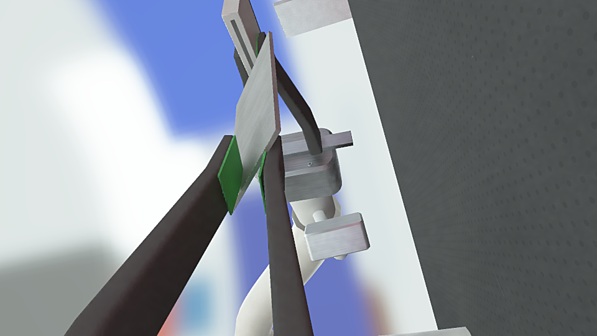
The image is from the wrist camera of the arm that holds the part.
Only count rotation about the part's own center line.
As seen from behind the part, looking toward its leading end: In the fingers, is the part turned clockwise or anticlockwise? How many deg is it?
Clockwise, 31°
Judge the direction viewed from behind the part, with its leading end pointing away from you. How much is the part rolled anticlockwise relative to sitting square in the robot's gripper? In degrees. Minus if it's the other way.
-31
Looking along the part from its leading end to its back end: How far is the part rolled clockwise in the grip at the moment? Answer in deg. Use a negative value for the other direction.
-31
